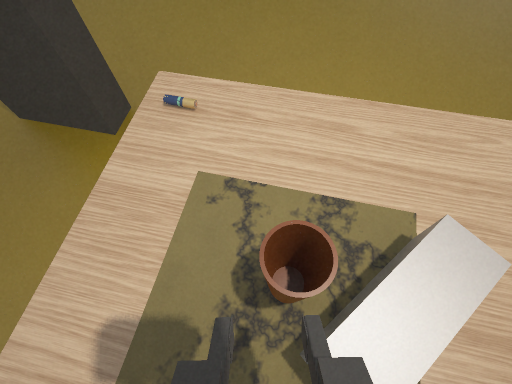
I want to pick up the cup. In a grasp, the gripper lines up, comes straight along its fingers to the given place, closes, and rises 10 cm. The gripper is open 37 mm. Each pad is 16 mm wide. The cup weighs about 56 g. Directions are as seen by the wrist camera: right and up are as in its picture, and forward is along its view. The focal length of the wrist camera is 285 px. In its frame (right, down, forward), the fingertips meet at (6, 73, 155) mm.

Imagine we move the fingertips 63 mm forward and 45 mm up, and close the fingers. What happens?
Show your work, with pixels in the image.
Open fingertips: (240, 228) and (288, 227)
Their height above the table: 120 mm
Way in: clear.
Between the pads: nothing. They close 7 mm to the side of it.
Answer: The fingers miss it, and close on air.
